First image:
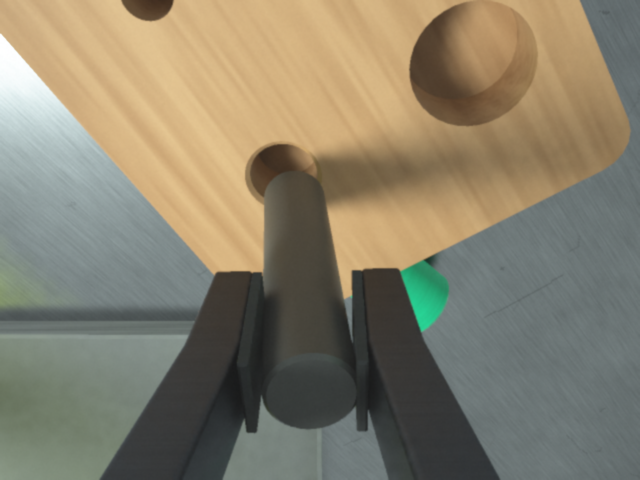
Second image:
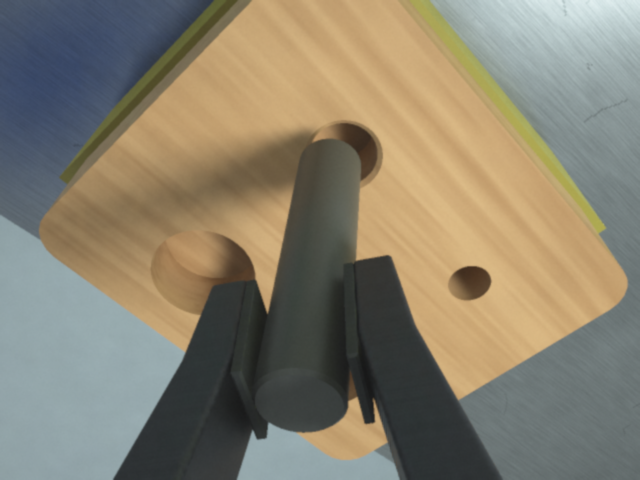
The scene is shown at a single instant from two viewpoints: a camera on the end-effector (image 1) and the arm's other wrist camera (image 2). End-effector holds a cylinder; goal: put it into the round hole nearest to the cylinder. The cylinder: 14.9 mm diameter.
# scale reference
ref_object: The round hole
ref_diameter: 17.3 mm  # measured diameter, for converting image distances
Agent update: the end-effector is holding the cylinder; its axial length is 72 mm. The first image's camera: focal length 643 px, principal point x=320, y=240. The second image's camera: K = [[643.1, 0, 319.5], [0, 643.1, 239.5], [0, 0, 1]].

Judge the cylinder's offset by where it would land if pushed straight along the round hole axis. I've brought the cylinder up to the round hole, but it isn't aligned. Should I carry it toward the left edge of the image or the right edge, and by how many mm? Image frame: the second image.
The right edge, 3.3 mm
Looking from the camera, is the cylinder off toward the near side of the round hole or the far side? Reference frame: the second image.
Near side
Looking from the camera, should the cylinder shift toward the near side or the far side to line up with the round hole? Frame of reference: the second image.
Far side
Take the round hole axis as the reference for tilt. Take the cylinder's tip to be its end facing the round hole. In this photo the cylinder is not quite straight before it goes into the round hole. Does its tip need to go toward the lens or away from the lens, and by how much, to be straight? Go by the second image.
Away from the lens, 5°
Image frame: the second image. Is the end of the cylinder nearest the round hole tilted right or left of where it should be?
right
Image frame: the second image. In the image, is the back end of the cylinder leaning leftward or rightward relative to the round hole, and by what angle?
Leftward, 4°
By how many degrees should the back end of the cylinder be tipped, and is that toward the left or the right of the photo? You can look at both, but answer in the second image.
4°, toward the right.
